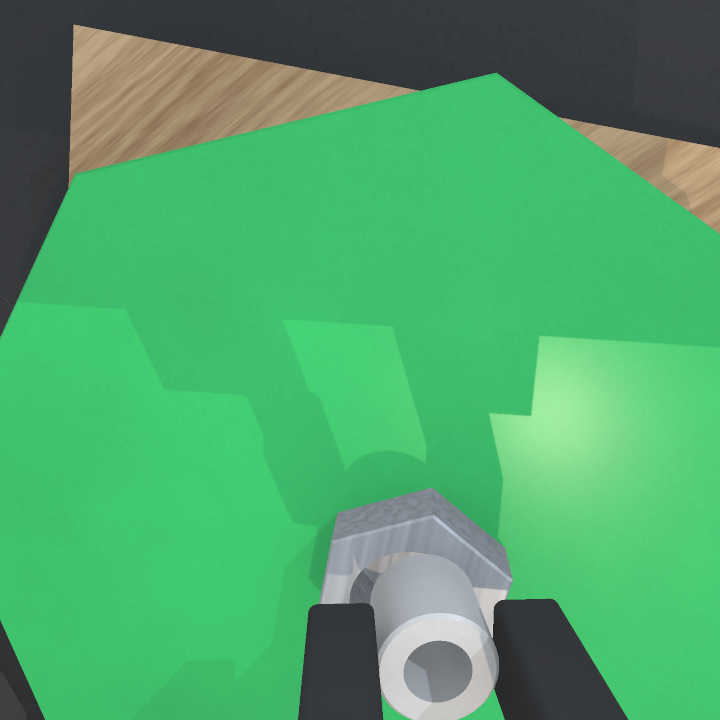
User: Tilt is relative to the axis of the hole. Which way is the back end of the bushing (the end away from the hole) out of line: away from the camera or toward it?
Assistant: Toward it
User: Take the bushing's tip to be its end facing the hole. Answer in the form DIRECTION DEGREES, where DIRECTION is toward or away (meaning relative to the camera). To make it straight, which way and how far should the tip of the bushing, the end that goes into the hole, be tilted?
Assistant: toward 7
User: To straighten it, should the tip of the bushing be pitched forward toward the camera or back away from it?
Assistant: The tip should be pitched forward toward the camera.
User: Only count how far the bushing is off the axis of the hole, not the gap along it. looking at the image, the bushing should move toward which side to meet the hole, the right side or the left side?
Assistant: the left side
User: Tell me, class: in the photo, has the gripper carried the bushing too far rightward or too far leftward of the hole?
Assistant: It has carried it too far rightward.
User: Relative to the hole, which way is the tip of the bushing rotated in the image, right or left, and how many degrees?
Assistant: Left, 7 degrees
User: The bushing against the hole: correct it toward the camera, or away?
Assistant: away
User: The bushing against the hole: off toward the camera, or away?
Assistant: toward the camera
